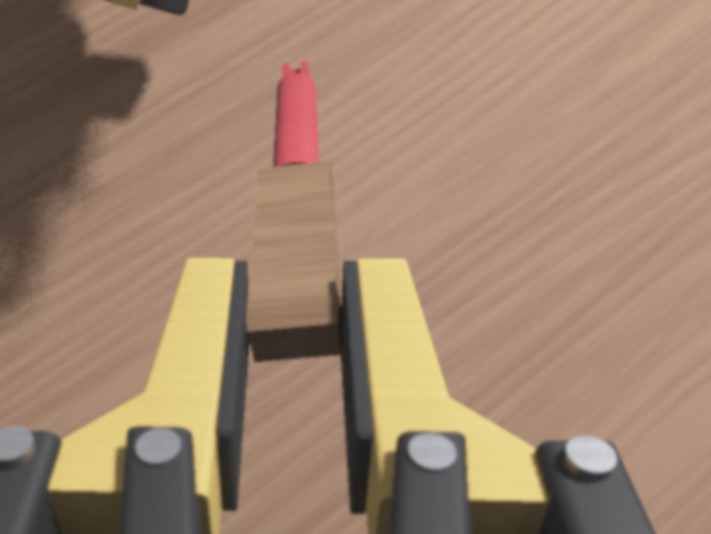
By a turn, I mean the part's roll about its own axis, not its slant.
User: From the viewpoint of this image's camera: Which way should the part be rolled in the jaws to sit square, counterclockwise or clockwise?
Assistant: Clockwise
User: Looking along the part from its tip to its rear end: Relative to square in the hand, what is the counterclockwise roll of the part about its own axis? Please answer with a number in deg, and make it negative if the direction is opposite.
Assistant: -7
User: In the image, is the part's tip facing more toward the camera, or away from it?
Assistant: Away
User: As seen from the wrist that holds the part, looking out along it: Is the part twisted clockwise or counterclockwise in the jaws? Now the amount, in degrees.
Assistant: Counterclockwise, 7°
